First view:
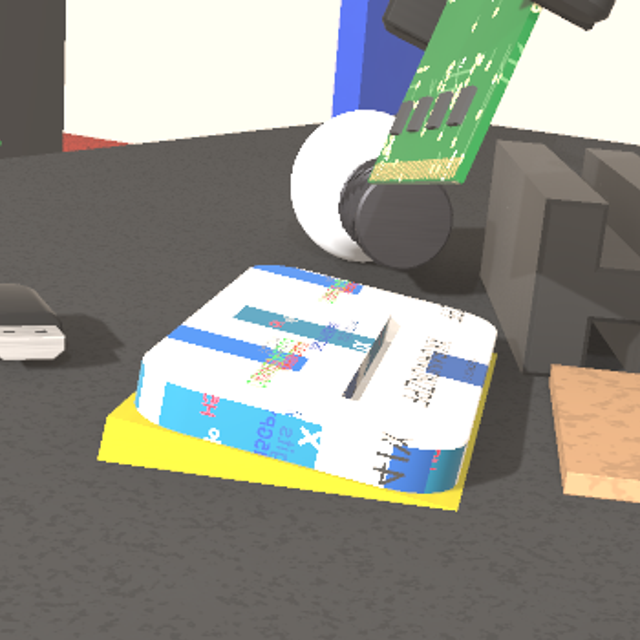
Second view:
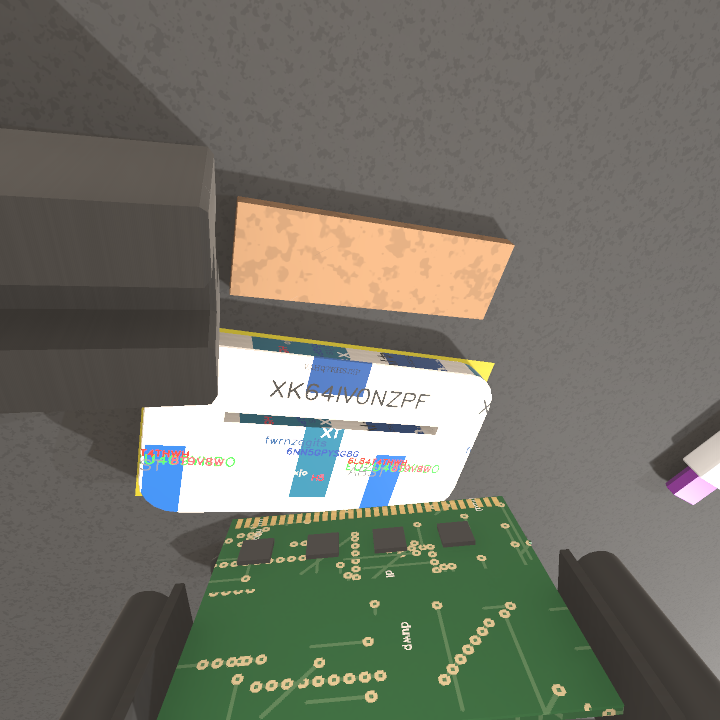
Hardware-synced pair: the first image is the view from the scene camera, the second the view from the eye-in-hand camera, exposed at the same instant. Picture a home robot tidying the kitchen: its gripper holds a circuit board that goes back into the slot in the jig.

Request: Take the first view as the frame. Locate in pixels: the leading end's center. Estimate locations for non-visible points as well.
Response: (409, 183)
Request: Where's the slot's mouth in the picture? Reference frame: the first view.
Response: (376, 352)
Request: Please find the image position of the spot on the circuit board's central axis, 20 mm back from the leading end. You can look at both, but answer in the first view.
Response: (455, 80)
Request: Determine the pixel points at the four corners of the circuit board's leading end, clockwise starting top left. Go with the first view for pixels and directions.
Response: (368, 182), (452, 180), (460, 184), (375, 185)
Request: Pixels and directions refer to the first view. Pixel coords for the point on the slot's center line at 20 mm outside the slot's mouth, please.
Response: (401, 251)
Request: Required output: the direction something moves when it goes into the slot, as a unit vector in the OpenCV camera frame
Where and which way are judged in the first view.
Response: [-0.22, 0.91, 0.36]
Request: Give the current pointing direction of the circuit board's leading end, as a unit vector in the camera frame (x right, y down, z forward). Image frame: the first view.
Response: [-0.41, 0.91, 0.10]
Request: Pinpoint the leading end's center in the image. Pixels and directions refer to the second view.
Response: (367, 509)
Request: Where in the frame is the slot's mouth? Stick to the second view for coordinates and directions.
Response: (339, 424)
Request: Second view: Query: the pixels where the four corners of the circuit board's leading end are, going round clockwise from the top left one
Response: (237, 518), (497, 495), (497, 501), (238, 524)
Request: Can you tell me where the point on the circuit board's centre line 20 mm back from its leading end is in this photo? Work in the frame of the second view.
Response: (372, 568)
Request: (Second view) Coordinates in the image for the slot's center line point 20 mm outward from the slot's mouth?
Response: (355, 469)
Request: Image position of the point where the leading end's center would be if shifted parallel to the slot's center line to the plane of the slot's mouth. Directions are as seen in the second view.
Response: (338, 428)
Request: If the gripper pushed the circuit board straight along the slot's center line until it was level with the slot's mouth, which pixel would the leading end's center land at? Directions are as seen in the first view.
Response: (369, 351)
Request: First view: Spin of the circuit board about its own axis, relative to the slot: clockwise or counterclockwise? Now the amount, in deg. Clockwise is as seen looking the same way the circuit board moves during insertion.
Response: 18° counterclockwise
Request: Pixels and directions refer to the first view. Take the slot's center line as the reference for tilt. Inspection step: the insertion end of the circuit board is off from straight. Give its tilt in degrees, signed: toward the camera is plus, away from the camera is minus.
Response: 15°
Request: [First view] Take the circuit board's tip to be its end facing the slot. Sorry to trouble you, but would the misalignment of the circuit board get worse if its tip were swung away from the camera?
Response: No
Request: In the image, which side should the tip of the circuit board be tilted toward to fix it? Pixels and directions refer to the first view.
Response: Right
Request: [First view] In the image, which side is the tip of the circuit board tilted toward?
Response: Left
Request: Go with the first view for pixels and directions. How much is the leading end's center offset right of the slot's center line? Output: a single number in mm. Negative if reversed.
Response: -1.5
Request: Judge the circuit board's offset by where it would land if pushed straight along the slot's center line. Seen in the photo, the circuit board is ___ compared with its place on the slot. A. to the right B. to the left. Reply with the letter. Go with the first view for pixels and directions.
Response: B
